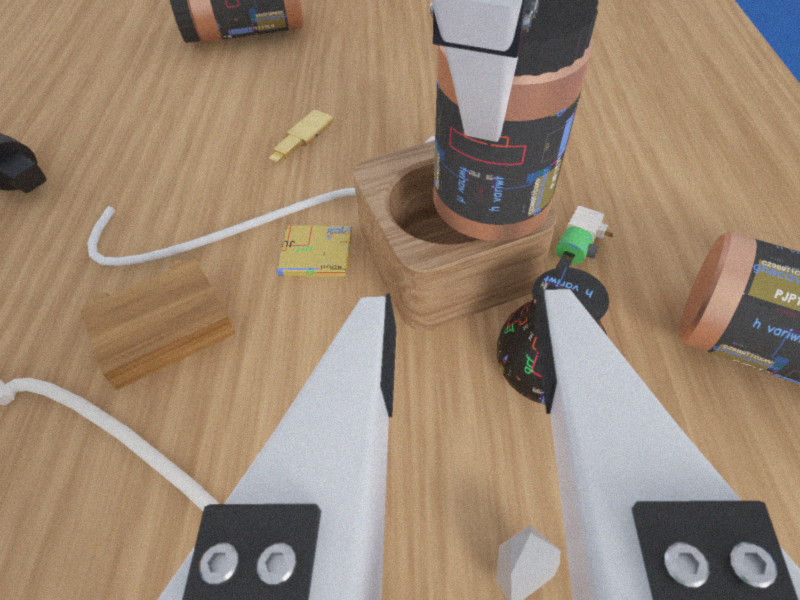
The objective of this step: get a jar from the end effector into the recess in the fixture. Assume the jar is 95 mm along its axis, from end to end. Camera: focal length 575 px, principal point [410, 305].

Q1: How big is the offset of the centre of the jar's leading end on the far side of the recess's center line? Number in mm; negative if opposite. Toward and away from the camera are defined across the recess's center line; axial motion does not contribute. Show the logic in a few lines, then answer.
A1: Leading end at [491, 199], recess at [447, 198]
Gap along the axis ≈ 5.1 mm
Pushed straight in, it lands at [490, 207]
Its miss has a component of 6.8 px to the near side
Scale that way ≈ 1.41 px/mm
Offset = 6.8 / 1.41 = 4.8 mm
=> -4.8
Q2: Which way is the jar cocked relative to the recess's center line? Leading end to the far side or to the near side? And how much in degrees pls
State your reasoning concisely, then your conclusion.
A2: Leading end at [491, 199]
30 mm back along its center line: [498, 149]
If it were straight, that would be at [497, 147]
The difference has a component of 2.0 px to the near side
At about 1.45 px/mm, that's 2.0 / 1.45 = 1.4 mm
Its rear end leans asin(1.4 / 30) = 3° that way, so its leading end points to the far side
=> 3 degrees to the far side
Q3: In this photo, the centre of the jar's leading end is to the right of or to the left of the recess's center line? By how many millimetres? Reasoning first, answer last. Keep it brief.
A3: Leading end at [491, 199], recess at [447, 198]
Gap along the axis ≈ 5.1 mm
Pushed straight in, it lands at [490, 207]
Its miss has a component of 43.2 px right
Scale that way ≈ 2.06 px/mm
Offset = 43.2 / 2.06 = 21.0 mm
=> 21.0 mm right
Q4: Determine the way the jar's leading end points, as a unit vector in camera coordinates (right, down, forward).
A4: [0.01, 0.57, 0.82]
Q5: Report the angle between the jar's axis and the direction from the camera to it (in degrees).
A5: 45
